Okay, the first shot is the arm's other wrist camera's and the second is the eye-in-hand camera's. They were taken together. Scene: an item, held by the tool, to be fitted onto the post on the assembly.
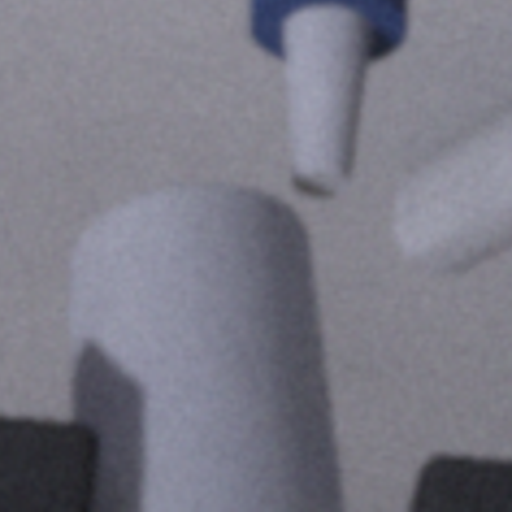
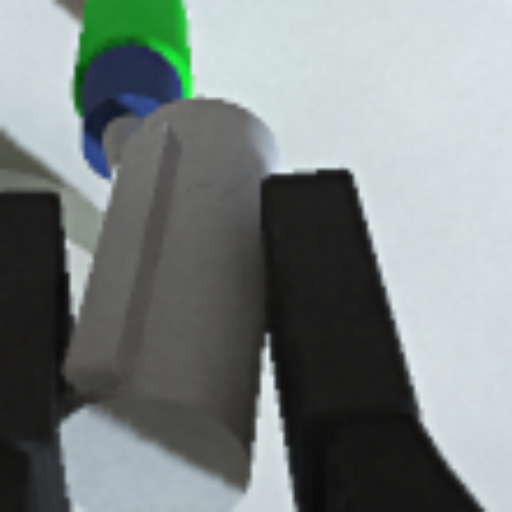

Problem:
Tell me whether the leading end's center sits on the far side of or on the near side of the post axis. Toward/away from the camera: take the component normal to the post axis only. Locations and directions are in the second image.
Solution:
Near side

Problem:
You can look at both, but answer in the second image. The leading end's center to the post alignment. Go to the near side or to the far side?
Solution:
Far side

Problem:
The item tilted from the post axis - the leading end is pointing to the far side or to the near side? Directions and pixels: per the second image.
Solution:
Near side

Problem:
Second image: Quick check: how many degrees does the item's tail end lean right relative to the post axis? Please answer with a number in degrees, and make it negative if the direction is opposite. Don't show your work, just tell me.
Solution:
-7

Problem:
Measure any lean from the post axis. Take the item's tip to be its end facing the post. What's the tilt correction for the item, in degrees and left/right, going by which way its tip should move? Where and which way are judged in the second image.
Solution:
7° left
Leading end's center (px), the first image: (190, 255)
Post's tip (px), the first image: (321, 184)
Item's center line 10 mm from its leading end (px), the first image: (202, 417)
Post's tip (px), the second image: (128, 178)
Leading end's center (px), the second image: (205, 159)
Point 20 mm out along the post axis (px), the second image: (125, 266)
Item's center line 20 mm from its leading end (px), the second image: (182, 289)
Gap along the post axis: 4 mm
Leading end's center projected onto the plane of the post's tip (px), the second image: (203, 145)
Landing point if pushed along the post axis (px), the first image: (195, 196)
